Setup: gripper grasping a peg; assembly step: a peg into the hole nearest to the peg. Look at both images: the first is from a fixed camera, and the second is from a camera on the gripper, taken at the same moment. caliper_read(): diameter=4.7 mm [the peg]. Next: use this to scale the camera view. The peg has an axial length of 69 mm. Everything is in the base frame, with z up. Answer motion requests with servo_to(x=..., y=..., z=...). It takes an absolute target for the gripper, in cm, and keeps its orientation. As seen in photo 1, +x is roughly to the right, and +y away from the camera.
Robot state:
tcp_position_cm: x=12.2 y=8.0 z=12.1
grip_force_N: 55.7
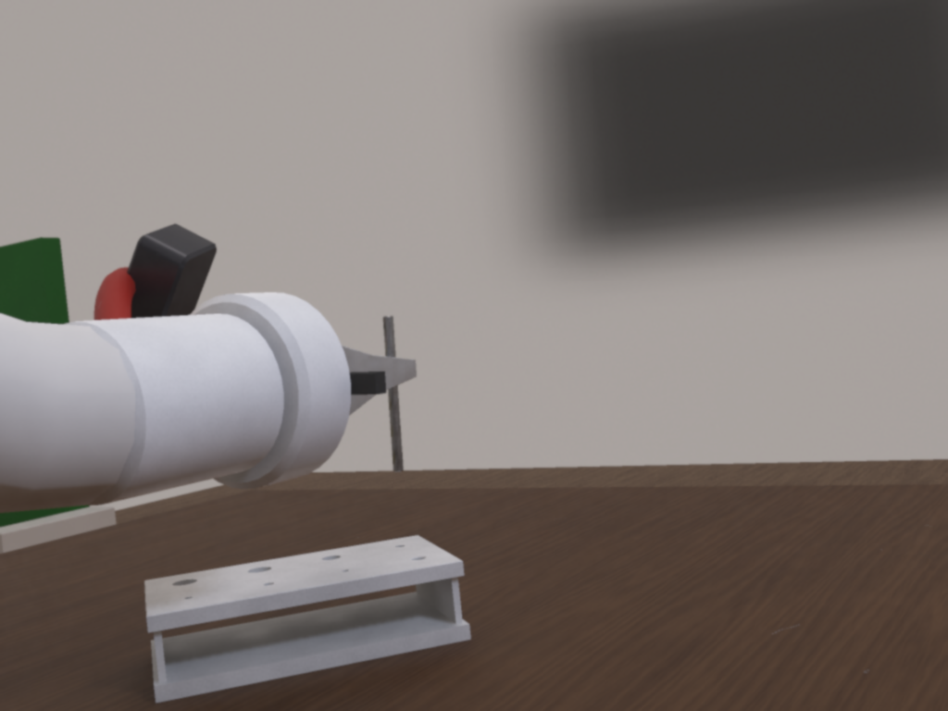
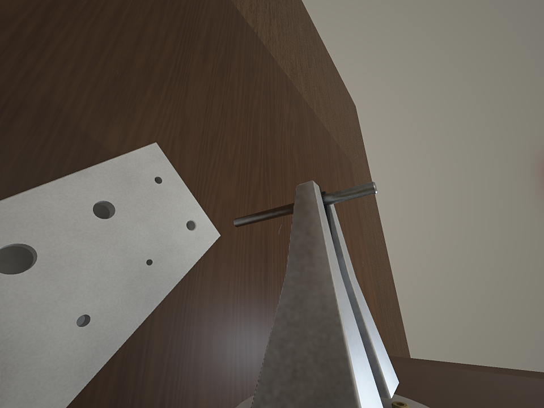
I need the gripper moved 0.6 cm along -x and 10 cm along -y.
servo_to(x=11.6, y=-2.0, z=12.1)
